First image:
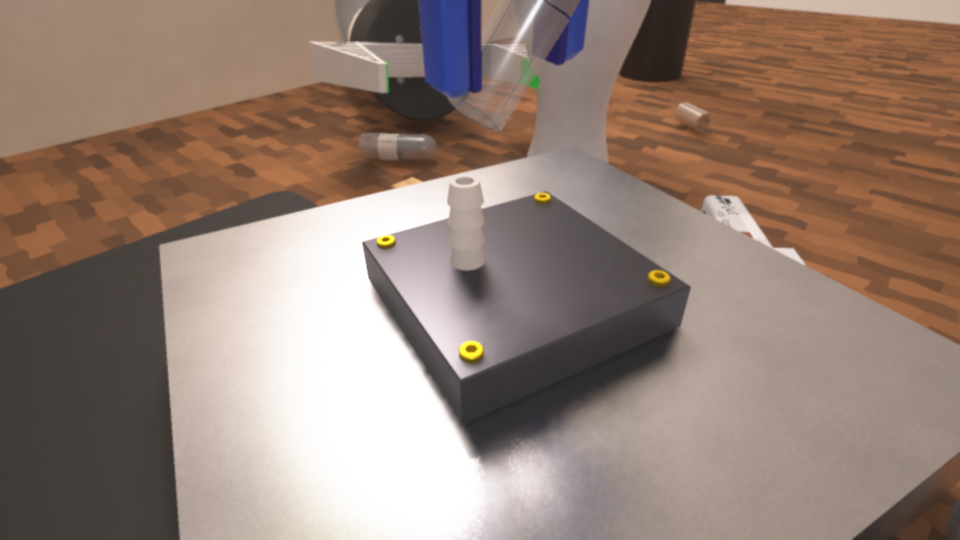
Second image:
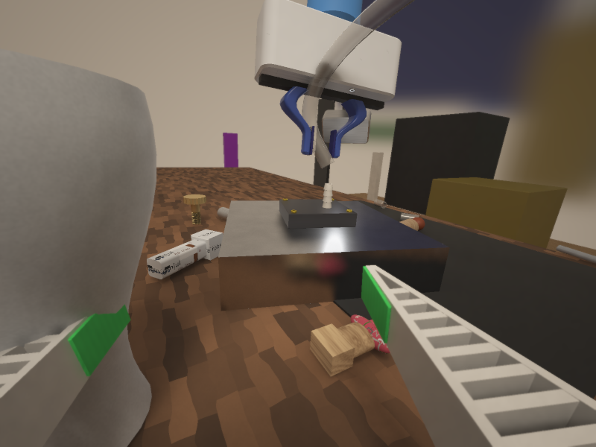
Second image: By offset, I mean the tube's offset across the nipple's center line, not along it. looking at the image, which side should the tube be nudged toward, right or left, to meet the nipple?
right
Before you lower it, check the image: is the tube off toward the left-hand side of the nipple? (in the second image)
Yes
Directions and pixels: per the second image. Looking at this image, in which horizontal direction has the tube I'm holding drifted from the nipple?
To the left.
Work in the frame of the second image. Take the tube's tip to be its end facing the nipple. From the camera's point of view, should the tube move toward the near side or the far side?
Toward the near side.
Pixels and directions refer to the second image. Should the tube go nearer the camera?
Yes
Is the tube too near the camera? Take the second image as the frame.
No
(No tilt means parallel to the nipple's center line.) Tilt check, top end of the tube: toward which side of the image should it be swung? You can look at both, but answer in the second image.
Right
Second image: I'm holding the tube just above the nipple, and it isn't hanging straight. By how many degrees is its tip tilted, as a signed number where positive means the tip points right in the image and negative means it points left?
32°
